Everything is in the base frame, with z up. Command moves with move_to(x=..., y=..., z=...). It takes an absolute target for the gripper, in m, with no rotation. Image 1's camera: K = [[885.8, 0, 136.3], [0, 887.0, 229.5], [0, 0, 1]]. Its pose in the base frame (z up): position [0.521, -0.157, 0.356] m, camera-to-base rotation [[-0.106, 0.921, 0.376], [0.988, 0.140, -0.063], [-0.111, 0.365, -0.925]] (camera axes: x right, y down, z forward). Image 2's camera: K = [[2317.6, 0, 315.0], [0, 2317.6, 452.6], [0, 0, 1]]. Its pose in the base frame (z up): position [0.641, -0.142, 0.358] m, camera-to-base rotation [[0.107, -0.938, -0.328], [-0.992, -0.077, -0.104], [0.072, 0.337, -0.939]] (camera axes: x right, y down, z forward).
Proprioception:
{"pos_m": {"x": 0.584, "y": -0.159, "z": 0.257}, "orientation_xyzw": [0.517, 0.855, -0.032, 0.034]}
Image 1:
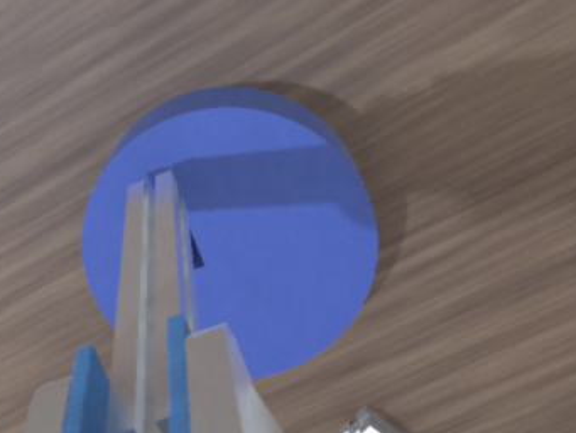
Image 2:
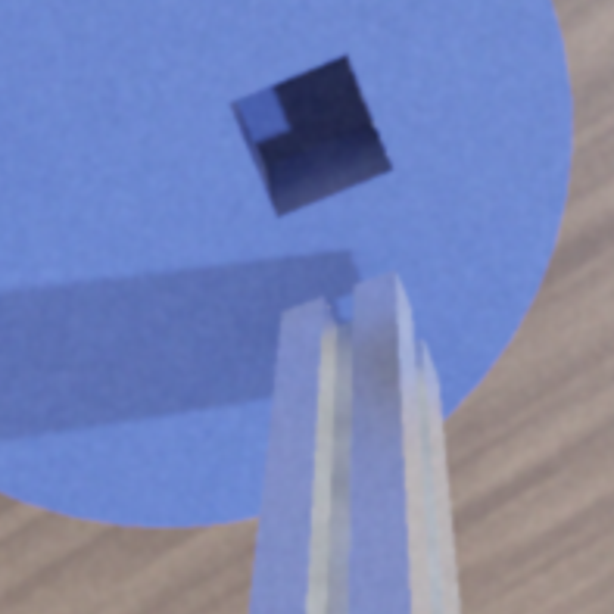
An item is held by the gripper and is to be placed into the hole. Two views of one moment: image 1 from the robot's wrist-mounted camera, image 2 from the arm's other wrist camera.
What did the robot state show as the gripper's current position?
{"x": 0.584, "y": -0.159, "z": 0.257}
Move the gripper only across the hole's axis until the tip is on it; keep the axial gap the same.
move_to(x=0.599, y=-0.154, z=0.257)
